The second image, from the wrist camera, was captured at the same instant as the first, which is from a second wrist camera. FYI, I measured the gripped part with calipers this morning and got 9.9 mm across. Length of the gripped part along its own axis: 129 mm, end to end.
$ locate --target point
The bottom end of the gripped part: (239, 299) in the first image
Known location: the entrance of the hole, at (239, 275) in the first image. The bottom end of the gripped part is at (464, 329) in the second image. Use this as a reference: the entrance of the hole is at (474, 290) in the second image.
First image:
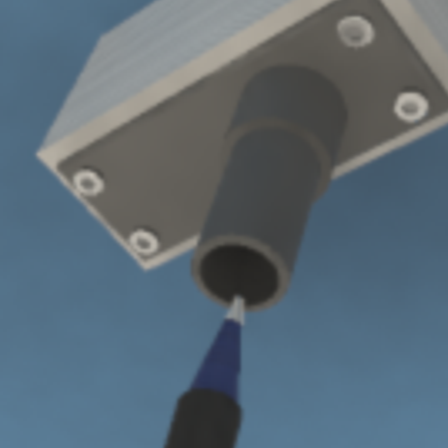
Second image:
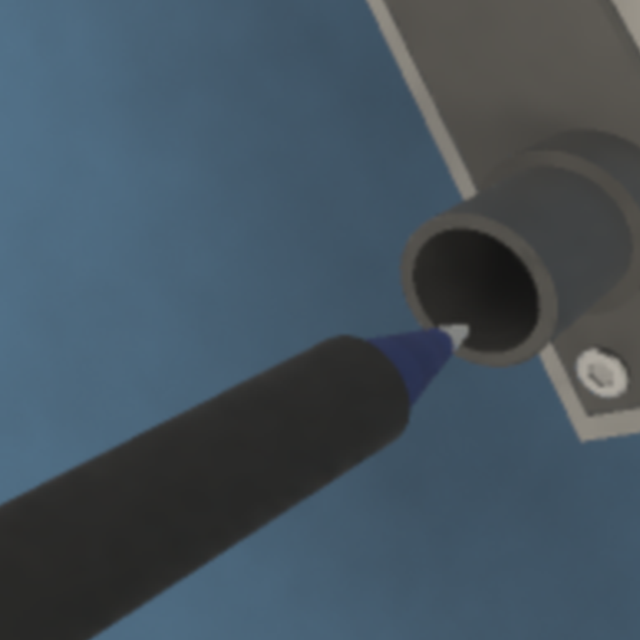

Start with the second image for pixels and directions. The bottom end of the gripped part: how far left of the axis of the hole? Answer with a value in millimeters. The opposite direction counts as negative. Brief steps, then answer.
Leading end at (464, 329), hole at (474, 290)
Gap along the axis ≈ 7.4 mm
Pushed straight in, it lands at (488, 311)
Its miss has a component of 14.0 px right
Scale that way ≈ 9.87 px/mm
Offset = 14.0 / 9.87 = 1.4 mm
Final answer: -1.4

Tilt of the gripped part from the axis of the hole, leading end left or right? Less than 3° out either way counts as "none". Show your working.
Leading end at (464, 329)
50 mm back along its center line: (191, 486)
If it were straight, that would be at (233, 498)
The difference has a component of 46.2 px left
At about 12.36 px/mm, that's 46.2 / 12.36 = 3.7 mm
Its back end leans asin(3.7 / 50) = 4° that way, so its leading end points right
Final answer: right

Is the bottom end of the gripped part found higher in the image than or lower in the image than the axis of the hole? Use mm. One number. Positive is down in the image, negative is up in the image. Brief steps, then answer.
Leading end at (464, 329), hole at (474, 290)
Gap along the axis ≈ 7.4 mm
Pushed straight in, it lands at (488, 311)
Its miss has a component of 18.0 px down in the image
Scale that way ≈ 9.15 px/mm
Offset = 18.0 / 9.15 = 2.0 mm
Final answer: 2.0
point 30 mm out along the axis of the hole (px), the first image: (195, 407)
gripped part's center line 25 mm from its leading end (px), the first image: (206, 421)
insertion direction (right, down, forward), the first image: [0.23, -0.69, 0.68]
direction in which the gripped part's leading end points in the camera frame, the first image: [0.21, -0.74, 0.64]
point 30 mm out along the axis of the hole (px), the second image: (361, 367)
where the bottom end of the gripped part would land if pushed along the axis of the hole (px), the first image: (248, 269)

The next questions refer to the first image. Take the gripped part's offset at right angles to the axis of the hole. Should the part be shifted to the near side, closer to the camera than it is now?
No

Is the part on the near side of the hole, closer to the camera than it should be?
Yes
